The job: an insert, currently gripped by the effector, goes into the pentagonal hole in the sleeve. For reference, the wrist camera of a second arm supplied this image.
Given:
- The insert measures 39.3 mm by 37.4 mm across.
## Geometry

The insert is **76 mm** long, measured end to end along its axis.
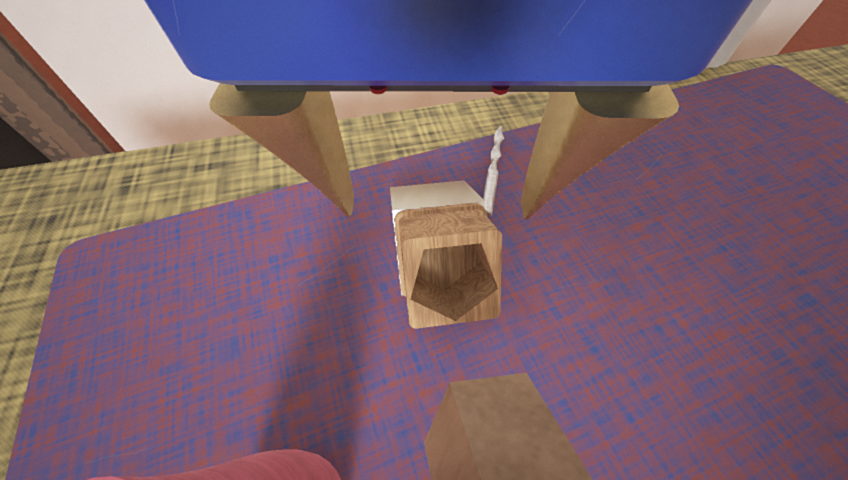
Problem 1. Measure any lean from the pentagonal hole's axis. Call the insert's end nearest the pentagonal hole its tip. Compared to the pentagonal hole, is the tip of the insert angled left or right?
Left.
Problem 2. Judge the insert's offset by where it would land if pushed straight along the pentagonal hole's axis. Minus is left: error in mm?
-6.6 mm
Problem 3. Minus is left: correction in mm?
6.6 mm
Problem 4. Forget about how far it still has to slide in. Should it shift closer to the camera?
Yes
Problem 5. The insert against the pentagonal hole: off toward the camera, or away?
away
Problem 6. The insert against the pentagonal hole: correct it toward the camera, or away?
toward the camera
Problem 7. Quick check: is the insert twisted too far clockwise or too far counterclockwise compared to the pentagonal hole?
clockwise
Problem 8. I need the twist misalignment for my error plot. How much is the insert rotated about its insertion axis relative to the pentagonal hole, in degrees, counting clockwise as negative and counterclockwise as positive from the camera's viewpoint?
-4°
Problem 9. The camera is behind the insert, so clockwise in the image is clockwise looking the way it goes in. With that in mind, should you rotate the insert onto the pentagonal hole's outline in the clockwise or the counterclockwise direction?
Rotate it in the counterclockwise direction.
